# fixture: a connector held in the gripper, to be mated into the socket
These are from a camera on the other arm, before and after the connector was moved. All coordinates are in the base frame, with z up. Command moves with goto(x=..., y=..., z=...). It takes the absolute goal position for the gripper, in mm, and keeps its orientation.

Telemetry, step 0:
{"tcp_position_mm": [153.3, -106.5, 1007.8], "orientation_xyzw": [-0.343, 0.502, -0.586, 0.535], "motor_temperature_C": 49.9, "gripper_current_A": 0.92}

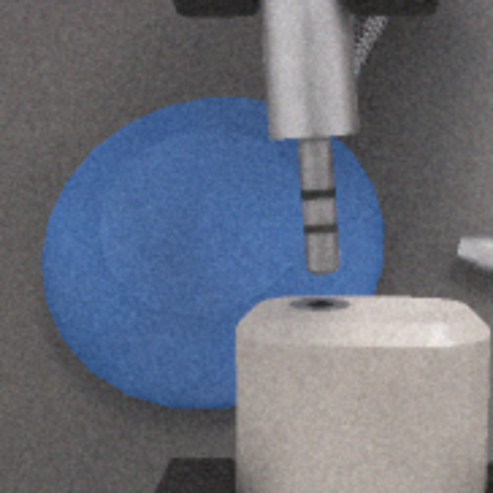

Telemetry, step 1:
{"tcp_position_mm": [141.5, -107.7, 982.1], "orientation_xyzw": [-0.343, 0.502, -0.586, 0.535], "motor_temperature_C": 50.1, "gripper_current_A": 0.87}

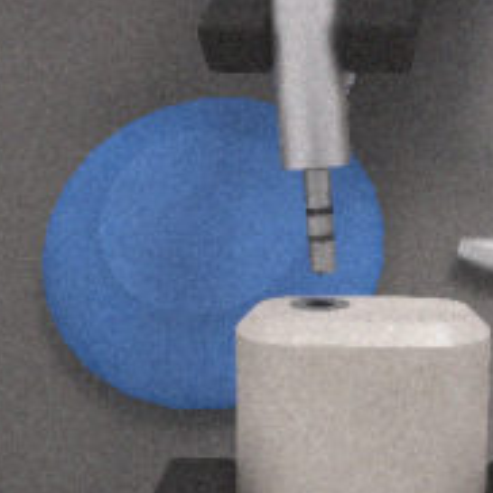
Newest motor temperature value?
50.1 C

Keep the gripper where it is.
goto(x=141.5, y=-107.7, z=982.1)
